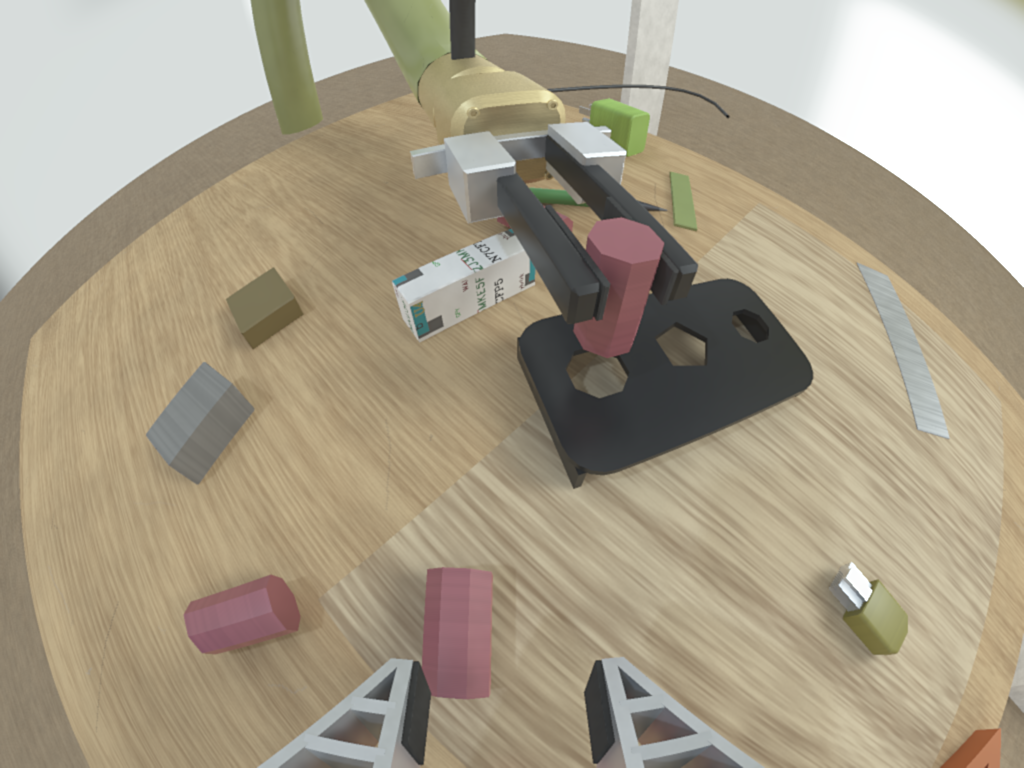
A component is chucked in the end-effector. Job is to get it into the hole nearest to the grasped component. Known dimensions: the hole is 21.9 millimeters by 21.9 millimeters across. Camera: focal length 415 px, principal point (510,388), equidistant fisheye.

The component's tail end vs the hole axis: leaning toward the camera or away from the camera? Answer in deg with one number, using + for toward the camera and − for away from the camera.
0
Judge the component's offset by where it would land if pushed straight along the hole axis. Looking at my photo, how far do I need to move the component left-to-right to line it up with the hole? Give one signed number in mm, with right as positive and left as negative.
+1 mm
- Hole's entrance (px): (597,370)
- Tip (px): (604,333)
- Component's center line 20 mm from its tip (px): (615,287)
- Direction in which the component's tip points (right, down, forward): [0.01, 0.55, 0.84]
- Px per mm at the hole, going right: 2.7
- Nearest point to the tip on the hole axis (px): (607,333)
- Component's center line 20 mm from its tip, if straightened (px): (615,287)
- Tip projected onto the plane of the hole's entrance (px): (595,370)
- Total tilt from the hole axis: 0°
